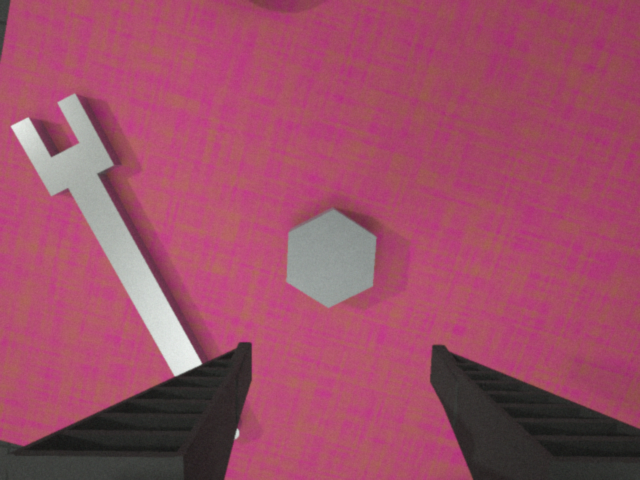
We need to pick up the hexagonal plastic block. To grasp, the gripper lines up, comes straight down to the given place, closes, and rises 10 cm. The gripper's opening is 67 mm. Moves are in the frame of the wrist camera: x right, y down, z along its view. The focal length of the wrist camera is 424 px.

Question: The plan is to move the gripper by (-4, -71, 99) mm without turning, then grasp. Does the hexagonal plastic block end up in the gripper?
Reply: No.
